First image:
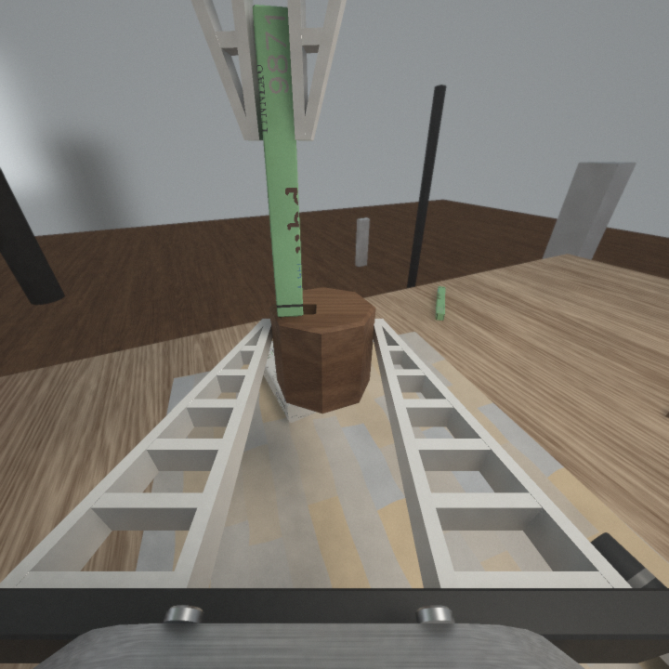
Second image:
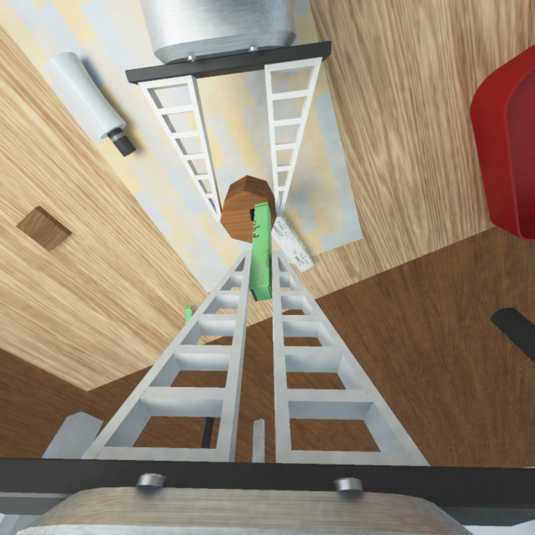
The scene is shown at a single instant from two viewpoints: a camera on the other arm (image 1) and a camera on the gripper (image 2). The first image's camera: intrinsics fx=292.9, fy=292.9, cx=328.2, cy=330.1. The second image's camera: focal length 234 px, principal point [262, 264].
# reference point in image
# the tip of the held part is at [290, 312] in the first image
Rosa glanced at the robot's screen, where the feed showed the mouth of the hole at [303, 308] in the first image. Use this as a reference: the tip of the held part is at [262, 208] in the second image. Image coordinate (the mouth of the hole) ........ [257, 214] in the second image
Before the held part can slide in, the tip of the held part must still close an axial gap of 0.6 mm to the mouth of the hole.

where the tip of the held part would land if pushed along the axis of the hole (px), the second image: [262, 208]
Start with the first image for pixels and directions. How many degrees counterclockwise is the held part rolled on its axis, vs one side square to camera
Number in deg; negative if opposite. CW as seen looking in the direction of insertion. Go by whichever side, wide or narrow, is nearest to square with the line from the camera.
0
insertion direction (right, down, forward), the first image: [0.00, 0.88, 0.48]
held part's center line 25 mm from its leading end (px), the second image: [262, 226]
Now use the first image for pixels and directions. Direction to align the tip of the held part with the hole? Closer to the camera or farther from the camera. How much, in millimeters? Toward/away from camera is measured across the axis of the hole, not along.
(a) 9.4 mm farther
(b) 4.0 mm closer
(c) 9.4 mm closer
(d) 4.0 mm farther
d
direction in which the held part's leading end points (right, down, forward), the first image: [0.00, 0.90, 0.43]
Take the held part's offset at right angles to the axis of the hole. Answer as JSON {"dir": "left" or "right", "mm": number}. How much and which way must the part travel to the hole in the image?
{"dir": "right", "mm": 5.5}
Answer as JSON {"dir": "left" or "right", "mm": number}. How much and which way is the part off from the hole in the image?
{"dir": "left", "mm": 5.5}
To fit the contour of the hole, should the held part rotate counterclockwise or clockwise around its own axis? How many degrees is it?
8° clockwise
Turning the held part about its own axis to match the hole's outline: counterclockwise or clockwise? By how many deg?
8° clockwise
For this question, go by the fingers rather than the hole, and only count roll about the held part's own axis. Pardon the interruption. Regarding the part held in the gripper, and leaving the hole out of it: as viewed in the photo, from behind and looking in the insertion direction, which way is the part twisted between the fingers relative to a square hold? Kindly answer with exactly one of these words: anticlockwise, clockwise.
anticlockwise
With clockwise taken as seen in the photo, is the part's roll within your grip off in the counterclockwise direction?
Yes
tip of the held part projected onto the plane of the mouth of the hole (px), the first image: [290, 313]
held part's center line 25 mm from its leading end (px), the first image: [286, 247]
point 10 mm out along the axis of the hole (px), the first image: [302, 285]
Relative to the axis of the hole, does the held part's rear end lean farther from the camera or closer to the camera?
farther
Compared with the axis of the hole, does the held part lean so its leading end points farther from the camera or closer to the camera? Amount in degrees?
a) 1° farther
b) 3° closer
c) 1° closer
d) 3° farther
b
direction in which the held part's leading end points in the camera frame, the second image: [0.01, -0.65, 0.76]
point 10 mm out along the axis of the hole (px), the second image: [256, 220]
